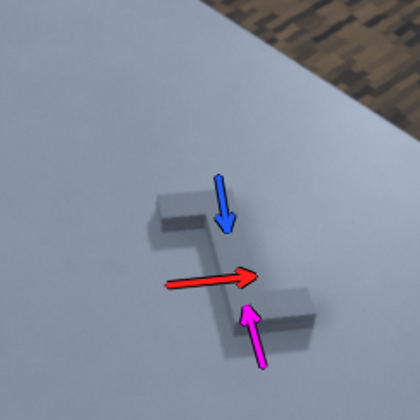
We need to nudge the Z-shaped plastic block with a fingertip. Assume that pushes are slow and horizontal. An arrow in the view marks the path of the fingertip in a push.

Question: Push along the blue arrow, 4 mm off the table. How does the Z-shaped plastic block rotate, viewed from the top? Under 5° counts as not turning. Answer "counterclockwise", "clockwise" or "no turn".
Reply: no turn
